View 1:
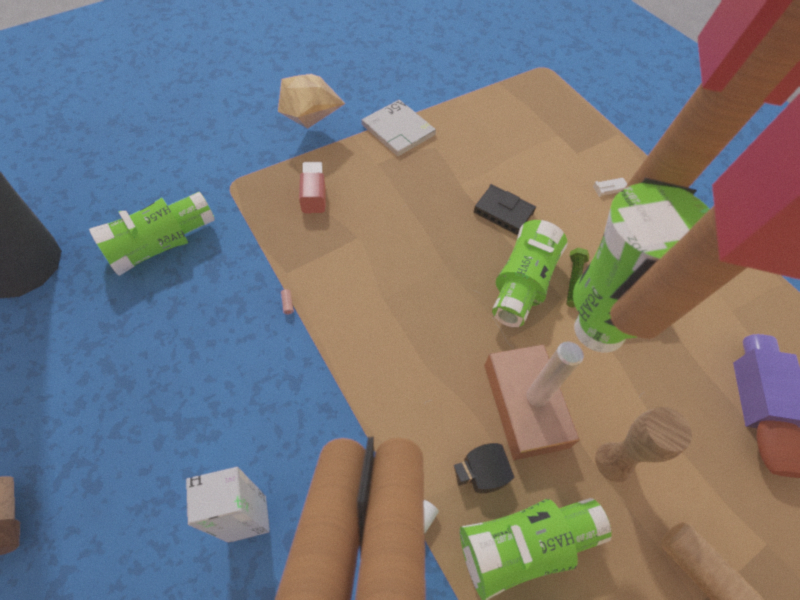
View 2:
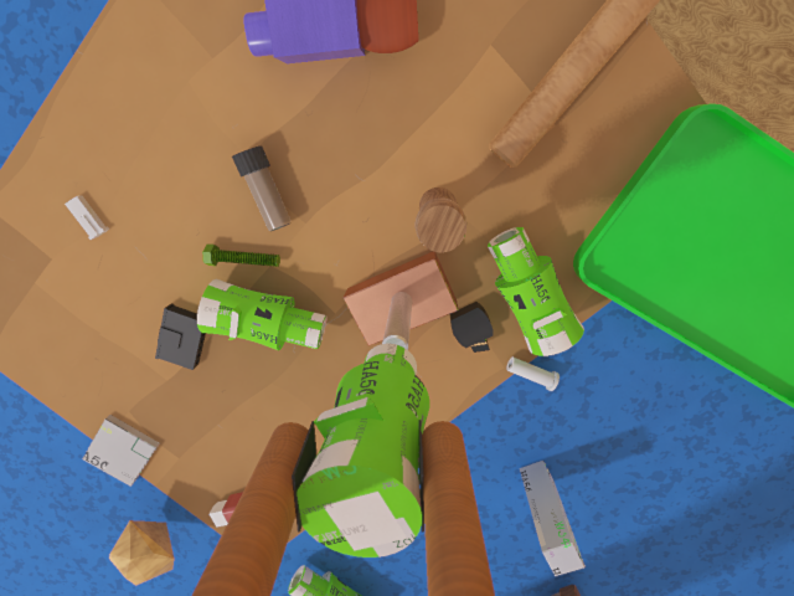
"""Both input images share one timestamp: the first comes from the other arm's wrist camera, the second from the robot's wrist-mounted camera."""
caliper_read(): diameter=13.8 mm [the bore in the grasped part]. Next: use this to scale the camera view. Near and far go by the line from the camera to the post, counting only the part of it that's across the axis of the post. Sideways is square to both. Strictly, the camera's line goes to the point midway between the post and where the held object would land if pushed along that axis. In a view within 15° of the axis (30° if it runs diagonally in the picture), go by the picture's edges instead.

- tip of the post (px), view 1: [571, 352]
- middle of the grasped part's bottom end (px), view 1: [599, 330]
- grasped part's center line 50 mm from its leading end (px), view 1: [639, 262]
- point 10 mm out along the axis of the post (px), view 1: [578, 343]
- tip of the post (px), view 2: [394, 348]
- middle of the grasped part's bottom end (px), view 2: [390, 366]
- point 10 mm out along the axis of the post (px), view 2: [393, 358]
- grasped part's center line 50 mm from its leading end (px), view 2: [371, 452]
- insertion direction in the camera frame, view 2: [0.06, -0.35, 0.94]
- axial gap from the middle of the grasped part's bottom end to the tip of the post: 25 mm
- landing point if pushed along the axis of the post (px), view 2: [394, 339]
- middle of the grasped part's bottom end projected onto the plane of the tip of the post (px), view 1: [580, 354]

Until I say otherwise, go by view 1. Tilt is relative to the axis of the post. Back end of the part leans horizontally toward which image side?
Left

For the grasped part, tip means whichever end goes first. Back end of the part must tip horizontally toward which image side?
Right

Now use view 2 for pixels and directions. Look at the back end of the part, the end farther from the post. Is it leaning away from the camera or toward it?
Away

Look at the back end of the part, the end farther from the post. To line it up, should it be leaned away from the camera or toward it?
Toward it
